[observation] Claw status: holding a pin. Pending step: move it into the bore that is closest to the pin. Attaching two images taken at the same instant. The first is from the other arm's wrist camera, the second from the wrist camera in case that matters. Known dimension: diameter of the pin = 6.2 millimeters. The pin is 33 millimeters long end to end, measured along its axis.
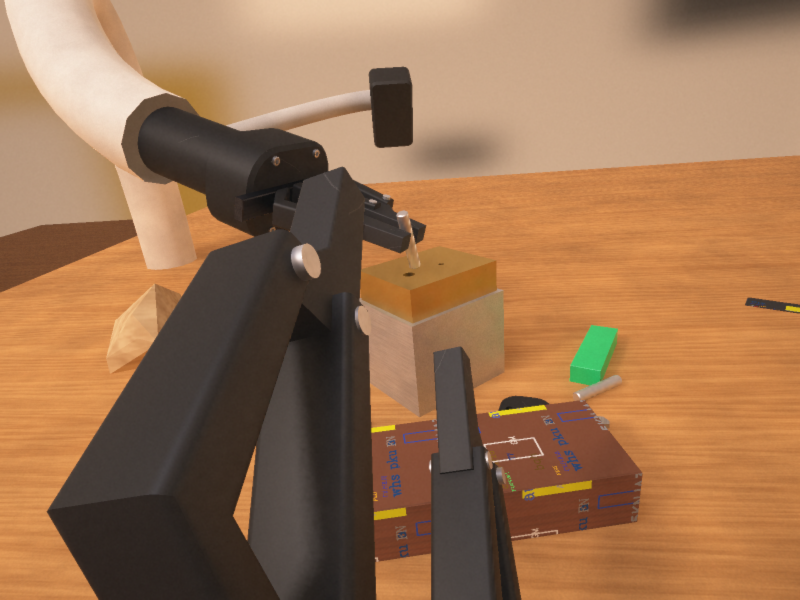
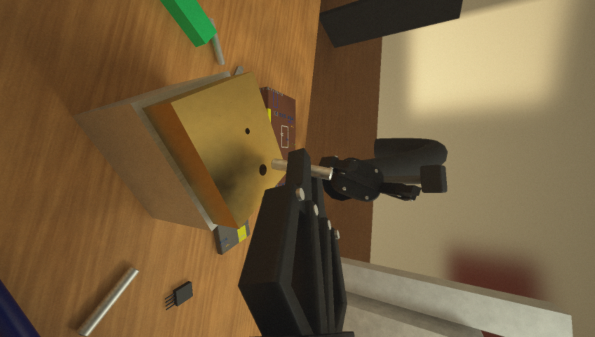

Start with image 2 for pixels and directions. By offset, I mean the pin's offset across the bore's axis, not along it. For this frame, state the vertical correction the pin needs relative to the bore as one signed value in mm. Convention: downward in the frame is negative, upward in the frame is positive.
-3.7 mm
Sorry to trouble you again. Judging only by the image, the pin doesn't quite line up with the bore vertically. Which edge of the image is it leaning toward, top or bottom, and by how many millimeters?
Top, 3.7 mm
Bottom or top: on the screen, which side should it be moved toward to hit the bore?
bottom
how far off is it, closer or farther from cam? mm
farther, 2.2 mm
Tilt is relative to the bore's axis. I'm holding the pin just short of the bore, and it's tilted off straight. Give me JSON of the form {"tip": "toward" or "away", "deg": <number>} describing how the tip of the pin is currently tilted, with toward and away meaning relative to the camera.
{"tip": "toward", "deg": 15}
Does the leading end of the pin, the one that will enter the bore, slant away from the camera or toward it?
toward
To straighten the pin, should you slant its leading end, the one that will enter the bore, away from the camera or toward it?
away
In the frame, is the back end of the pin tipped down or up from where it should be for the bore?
down
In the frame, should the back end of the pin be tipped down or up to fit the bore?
up
